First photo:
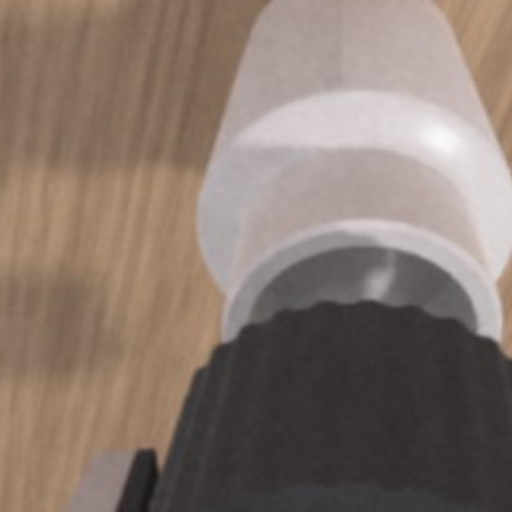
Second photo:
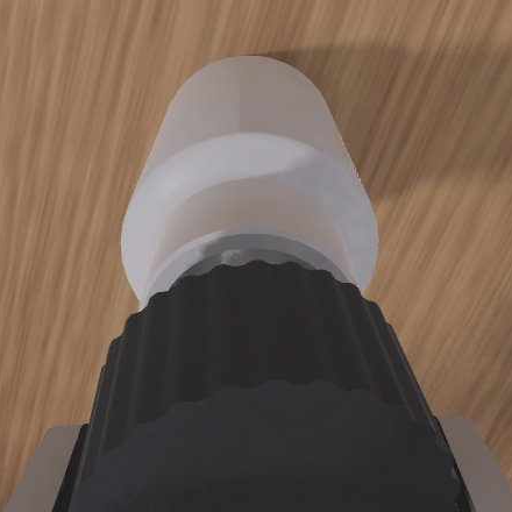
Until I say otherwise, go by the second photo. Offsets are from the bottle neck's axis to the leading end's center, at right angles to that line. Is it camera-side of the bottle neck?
Yes.
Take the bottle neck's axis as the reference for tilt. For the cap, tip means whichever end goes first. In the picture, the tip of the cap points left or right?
left
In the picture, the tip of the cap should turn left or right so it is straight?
right
